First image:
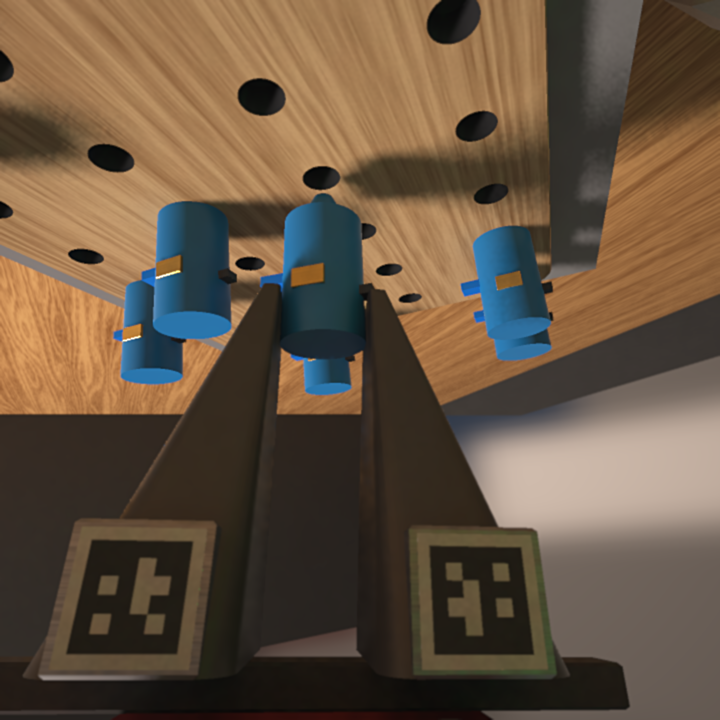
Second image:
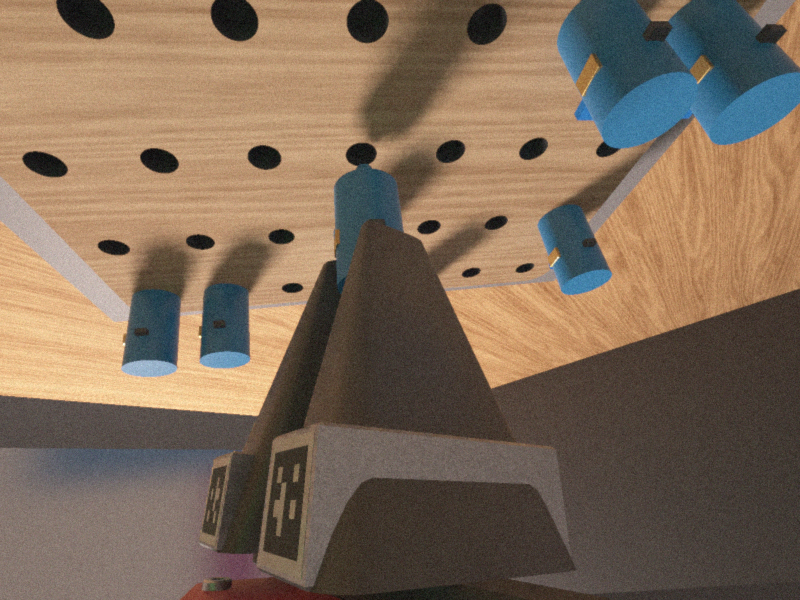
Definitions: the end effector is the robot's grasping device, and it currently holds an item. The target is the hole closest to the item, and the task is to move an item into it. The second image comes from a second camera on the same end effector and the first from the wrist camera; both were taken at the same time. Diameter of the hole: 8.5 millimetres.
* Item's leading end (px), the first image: (323,199)
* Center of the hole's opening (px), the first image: (321,178)
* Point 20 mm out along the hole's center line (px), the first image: (328,257)
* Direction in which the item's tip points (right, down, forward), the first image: [-0.02, -0.95, 0.32]
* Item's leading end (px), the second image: (363,169)
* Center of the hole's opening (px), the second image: (361,154)
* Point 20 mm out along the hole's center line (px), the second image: (371,212)
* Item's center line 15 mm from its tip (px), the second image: (368,216)
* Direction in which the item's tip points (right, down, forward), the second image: [-0.10, -0.91, 0.40]
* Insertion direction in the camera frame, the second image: [-0.17, -0.88, 0.44]
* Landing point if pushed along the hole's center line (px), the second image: (361,154)
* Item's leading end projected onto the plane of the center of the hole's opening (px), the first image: (321,178)
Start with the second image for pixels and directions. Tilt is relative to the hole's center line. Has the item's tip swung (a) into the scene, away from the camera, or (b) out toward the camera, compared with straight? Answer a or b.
b
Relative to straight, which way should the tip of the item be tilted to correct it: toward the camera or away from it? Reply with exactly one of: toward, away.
away
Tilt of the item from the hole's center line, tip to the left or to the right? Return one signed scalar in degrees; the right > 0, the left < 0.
3.6
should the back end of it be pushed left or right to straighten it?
right
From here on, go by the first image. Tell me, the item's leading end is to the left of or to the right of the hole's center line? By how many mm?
Right, 0.1 mm
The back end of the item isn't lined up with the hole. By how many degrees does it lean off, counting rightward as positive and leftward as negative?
-4.2°
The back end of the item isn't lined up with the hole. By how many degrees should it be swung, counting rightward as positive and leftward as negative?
+4.2°
